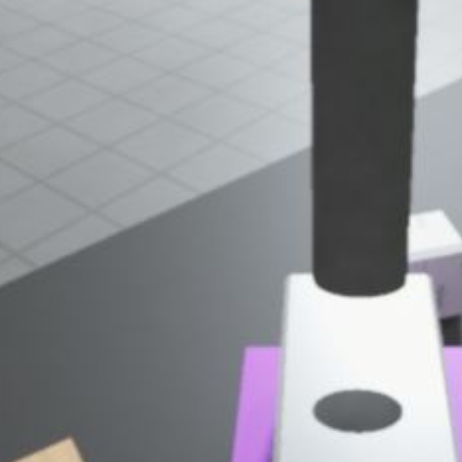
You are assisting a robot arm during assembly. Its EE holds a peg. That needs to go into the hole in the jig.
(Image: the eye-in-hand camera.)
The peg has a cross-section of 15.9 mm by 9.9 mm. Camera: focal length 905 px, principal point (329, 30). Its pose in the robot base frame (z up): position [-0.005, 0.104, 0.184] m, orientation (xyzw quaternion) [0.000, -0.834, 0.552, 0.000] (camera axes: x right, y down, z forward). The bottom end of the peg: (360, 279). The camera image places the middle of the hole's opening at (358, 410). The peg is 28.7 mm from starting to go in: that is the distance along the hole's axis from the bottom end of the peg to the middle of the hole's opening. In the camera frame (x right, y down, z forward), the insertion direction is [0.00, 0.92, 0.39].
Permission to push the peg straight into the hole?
Yes. It's lined up and straight, so slide it straight in.

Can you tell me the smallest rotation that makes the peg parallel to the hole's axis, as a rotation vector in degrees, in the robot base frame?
[0, 0, 0]

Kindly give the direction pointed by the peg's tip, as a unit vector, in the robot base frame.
[0.00, 0.00, -1.00]

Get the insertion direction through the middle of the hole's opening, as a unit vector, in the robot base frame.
[0.00, 0.00, -1.00]

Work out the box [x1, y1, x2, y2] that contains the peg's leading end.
[312, 261, 407, 299]

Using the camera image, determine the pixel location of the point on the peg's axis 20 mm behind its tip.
(361, 176)

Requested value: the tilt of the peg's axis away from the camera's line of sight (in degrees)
51.7

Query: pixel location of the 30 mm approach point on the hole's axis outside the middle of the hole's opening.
(360, 273)

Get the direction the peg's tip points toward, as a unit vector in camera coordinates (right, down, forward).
[0.00, 0.92, 0.39]

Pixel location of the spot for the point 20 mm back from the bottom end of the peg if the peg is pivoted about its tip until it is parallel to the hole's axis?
(361, 176)

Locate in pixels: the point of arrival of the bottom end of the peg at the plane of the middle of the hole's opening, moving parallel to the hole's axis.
(358, 410)
